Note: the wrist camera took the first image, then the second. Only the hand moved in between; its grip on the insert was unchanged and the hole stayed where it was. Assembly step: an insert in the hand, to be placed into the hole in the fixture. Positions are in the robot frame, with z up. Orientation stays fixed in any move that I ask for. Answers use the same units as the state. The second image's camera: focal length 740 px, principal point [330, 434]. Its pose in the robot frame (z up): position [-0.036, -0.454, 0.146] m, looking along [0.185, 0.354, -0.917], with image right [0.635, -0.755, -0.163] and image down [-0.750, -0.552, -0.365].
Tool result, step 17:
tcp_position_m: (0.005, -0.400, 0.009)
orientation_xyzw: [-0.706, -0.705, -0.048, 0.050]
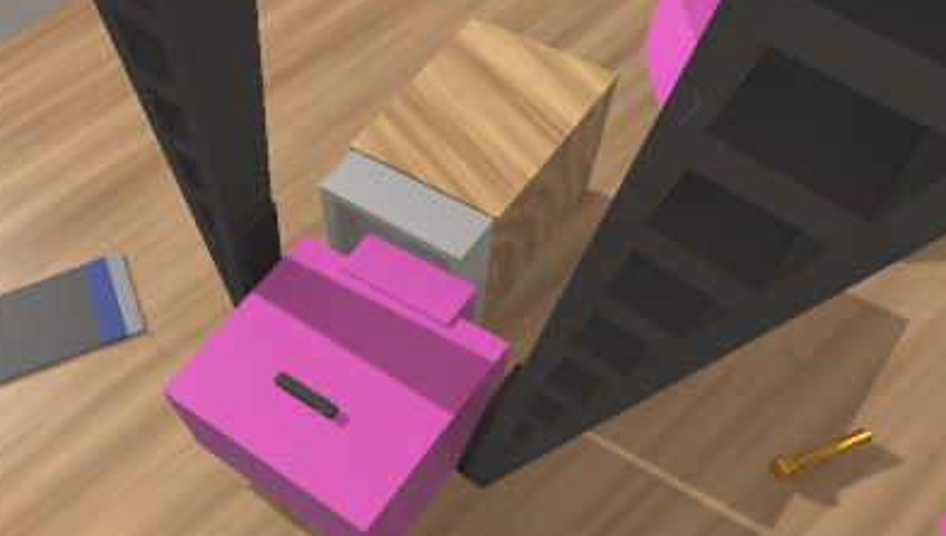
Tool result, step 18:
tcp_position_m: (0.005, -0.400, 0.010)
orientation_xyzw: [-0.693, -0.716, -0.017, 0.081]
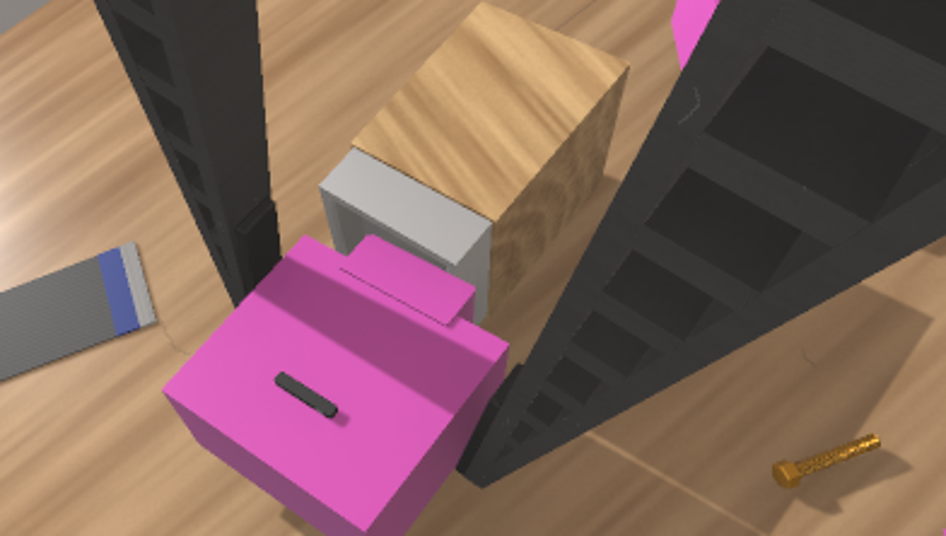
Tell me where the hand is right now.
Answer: (0.005, -0.400, 0.010)
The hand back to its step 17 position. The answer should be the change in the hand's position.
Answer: (0.000, 0.000, -0.001)
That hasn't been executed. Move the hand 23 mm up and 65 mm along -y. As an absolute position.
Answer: (0.005, -0.465, 0.033)
